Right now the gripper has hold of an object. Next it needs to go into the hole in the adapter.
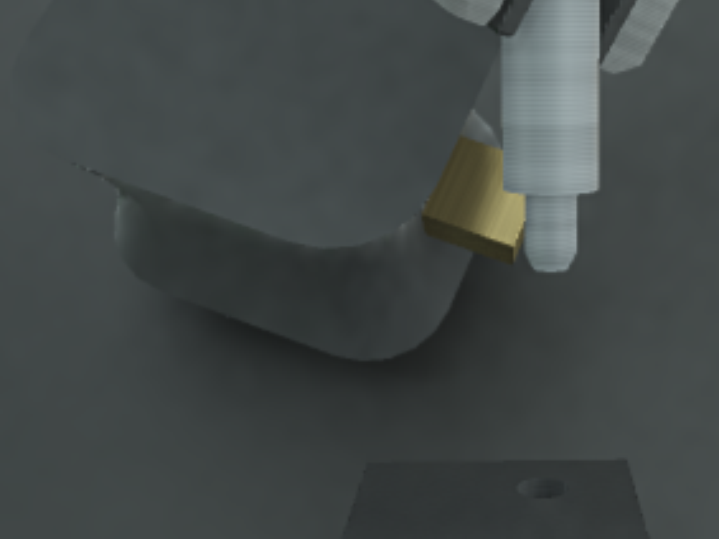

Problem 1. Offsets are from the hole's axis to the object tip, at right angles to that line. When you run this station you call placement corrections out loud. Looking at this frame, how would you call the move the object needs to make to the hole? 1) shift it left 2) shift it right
1
